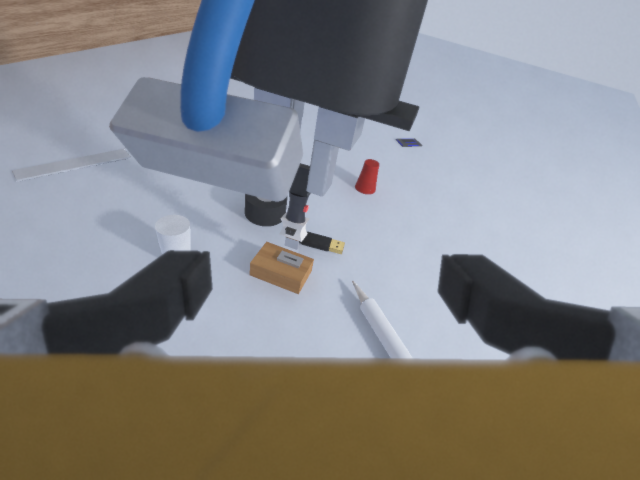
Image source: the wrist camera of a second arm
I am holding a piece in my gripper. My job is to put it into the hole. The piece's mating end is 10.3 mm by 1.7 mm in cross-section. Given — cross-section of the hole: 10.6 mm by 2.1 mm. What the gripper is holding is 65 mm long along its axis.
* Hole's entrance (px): (290, 258)
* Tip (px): (291, 247)
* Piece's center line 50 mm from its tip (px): (300, 186)
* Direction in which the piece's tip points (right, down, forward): [-0.16, 0.82, 0.55]
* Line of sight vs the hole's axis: 46 degrees
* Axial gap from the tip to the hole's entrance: 12.7 mm
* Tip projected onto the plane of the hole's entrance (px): (289, 259)
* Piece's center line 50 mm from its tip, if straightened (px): (298, 191)
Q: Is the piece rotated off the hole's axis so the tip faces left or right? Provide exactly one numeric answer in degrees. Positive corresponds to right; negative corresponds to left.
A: 0
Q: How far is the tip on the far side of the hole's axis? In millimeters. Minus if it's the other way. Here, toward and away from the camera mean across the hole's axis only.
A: -1.3
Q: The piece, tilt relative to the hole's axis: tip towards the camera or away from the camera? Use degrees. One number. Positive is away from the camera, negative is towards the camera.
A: -7
